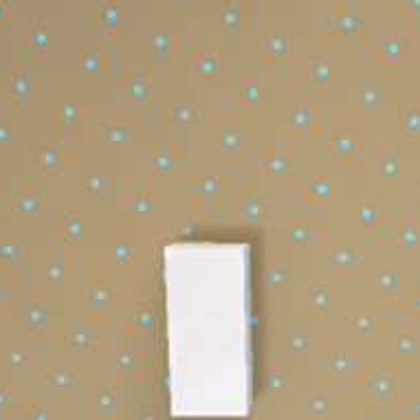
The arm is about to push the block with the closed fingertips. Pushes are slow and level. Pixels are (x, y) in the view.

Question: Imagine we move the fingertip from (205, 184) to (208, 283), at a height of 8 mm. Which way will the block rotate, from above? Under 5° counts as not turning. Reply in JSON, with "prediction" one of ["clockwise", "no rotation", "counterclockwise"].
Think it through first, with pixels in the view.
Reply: In the view, it goes mostly down.
The center of mass is at (210, 329).
The push's line passes through the center of mass.
Pushing down, through the center of mass, slides it with almost no turn.
Answer: {"prediction": "no rotation"}
